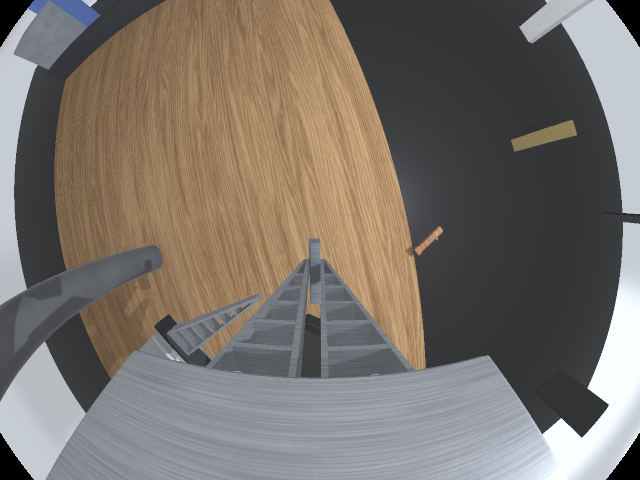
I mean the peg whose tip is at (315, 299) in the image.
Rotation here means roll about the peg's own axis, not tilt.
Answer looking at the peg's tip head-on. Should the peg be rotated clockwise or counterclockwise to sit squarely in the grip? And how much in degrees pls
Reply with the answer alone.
counterclockwise, 4.6 degrees
